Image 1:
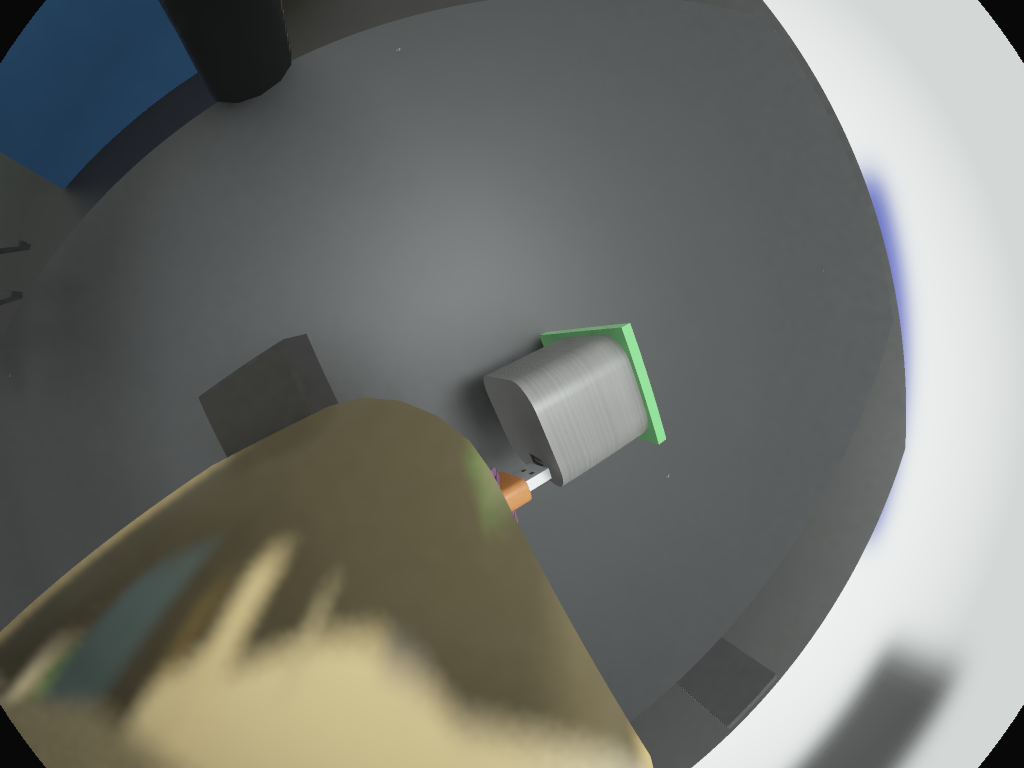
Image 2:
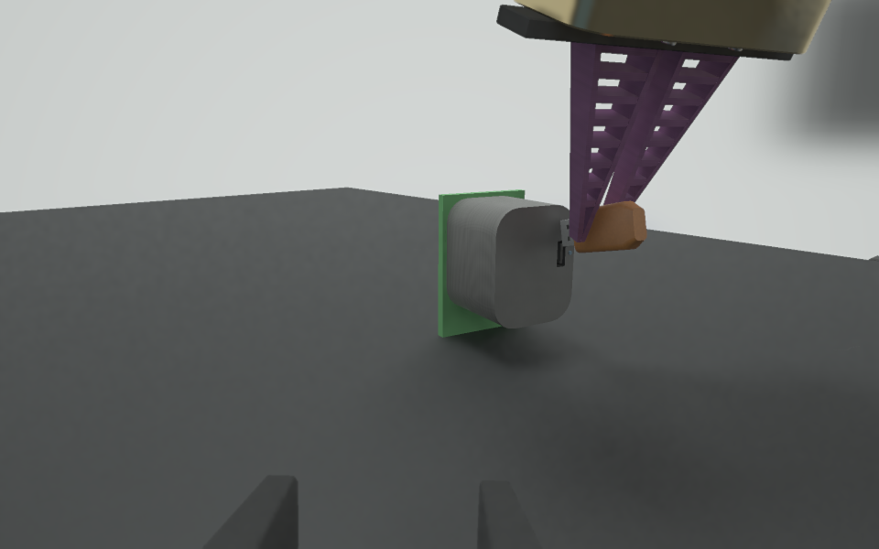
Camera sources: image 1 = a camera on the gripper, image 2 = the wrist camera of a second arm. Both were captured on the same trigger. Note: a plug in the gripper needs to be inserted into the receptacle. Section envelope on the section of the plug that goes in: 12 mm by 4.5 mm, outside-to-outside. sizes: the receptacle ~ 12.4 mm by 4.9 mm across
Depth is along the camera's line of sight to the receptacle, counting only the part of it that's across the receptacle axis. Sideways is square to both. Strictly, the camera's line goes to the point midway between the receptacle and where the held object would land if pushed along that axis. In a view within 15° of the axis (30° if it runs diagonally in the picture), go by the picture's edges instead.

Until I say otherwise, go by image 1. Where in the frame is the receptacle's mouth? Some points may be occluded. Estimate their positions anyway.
(537, 461)
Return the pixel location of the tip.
(540, 470)
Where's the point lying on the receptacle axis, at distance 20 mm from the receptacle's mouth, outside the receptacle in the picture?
(494, 485)
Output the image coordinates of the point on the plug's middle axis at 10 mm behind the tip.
(520, 482)
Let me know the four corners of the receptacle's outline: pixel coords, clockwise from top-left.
(528, 452), (541, 460), (545, 470), (533, 462)
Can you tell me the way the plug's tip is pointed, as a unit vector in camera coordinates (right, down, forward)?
[0.79, -0.34, 0.51]
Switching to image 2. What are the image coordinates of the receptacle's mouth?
(561, 253)
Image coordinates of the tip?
(565, 233)
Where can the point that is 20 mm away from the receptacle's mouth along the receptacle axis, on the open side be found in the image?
(591, 261)
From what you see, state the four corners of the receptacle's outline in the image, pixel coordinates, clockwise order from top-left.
(557, 241), (565, 240), (564, 266), (556, 267)
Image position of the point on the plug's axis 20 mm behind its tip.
(592, 229)
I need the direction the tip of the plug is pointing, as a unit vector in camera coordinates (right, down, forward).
[-0.39, 0.01, 0.92]
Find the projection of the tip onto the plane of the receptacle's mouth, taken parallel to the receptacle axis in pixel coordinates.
(561, 232)
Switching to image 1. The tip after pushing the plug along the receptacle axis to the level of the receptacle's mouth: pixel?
(547, 466)
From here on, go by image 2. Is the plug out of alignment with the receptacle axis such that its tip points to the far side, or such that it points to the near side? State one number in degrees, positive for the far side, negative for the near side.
10
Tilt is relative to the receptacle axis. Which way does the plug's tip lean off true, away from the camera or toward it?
Away
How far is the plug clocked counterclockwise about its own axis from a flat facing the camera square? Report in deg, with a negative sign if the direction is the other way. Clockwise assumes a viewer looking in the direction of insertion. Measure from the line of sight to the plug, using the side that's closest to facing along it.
-1
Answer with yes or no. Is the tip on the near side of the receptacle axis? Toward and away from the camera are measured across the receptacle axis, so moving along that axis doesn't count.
yes
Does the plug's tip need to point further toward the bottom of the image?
No
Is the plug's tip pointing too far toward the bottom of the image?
Yes
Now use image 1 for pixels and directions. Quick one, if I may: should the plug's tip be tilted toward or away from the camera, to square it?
Toward
